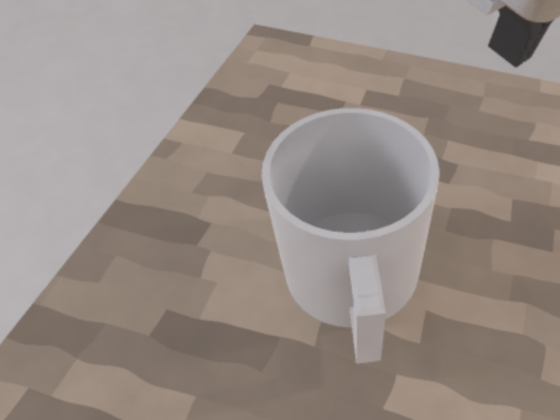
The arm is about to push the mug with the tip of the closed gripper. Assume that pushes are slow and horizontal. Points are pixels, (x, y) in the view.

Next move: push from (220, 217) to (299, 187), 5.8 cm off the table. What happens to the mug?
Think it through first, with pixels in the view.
In the view, it goes mostly right.
The center of mass is at (353, 238). Projected to the push's height, it's at (353, 215).
The push's line passes above the center of mass.
Pushing right, above the center of mass, turns it clockwise.
Answer: It slides, and turns clockwise by about 30° (seen from above).
